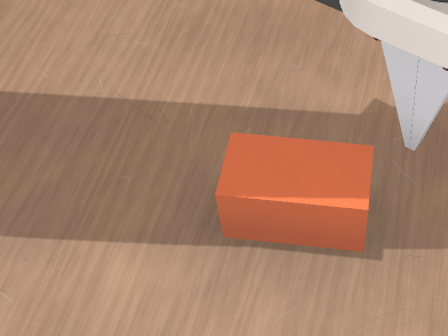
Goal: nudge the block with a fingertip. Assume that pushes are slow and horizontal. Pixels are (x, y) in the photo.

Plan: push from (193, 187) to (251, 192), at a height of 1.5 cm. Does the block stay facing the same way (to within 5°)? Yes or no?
Yes
